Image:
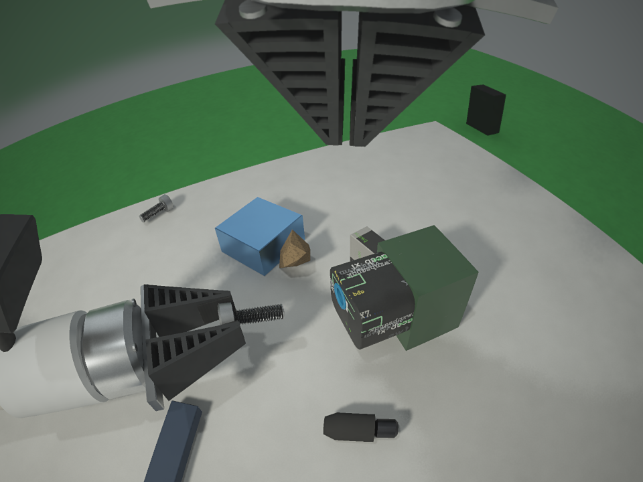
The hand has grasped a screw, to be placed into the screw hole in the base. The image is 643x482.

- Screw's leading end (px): (282, 311)
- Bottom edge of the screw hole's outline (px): (342, 305)
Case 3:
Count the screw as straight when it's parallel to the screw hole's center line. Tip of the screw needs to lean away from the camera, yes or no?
No
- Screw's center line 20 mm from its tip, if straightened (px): (251, 321)
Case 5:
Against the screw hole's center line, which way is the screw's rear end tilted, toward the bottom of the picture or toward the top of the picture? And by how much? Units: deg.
9° up
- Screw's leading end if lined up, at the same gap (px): (283, 315)
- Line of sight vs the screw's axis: 79°
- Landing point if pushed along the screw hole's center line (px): (339, 292)
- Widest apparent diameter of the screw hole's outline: 18 px
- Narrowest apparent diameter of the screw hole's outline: 4 px
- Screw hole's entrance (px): (339, 296)
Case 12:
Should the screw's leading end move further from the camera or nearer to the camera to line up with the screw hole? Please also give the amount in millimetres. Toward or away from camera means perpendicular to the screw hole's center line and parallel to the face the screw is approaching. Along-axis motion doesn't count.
Hard to tell from this view: somewhere between 4 mm nearer and 8 mm further. A closer look or another angle would help.
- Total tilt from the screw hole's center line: 11°
